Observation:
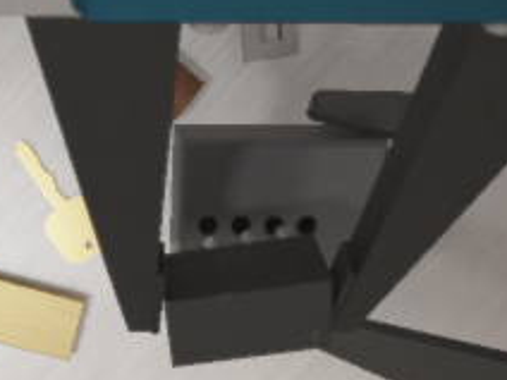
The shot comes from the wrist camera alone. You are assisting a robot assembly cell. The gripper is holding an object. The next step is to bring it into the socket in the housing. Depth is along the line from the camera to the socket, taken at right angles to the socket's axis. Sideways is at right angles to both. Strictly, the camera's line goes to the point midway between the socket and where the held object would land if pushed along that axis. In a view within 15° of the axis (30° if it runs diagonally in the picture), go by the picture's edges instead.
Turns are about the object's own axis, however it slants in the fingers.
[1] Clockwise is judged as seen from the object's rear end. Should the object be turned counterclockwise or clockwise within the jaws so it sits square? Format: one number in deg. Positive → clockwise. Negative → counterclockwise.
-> 8

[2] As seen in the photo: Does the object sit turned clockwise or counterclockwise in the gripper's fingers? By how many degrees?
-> Counterclockwise, 8 degrees

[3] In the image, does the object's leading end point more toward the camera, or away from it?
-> Away
